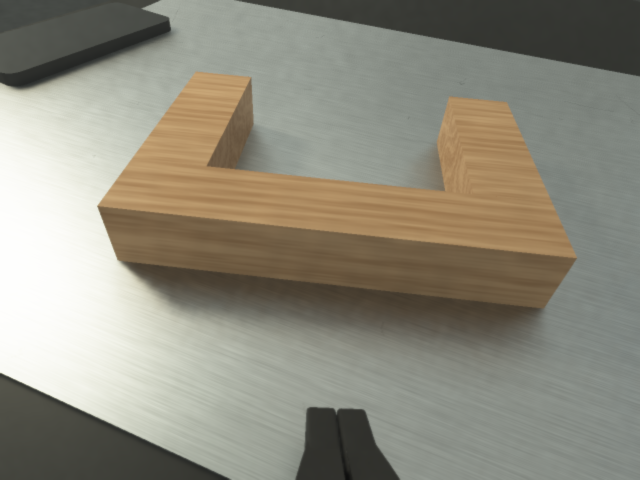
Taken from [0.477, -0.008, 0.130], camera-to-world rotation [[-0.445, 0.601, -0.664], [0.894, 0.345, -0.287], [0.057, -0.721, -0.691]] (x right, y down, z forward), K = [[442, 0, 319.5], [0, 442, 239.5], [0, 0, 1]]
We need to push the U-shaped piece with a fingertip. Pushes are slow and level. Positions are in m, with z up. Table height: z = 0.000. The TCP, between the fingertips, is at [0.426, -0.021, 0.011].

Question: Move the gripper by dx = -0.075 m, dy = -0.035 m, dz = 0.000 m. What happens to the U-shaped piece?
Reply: It slides along with almost no turn.

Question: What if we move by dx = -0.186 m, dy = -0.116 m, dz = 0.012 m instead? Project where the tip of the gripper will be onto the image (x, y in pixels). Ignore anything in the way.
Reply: [293, 58]

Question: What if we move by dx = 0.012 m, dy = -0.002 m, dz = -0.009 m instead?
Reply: [305, 475]
